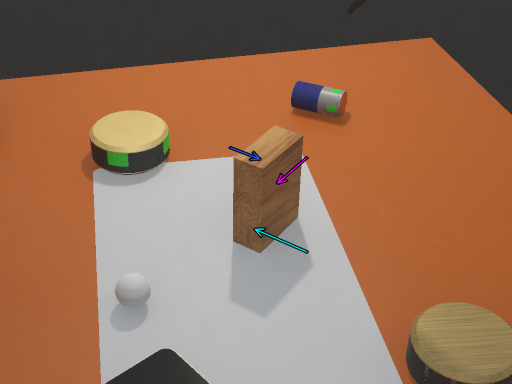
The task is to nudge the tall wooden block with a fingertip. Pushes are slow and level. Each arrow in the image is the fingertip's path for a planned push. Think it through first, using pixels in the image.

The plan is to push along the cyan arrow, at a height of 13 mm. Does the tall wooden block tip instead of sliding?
Center of mass: [267, 189]
Path: [306, 251] to [255, 229]
The push is 13 mm up, and the edge of the base is 18 mm past the center of mass.
Tipping takes table friction over about 1.4, and most tables have less.
Answer: No
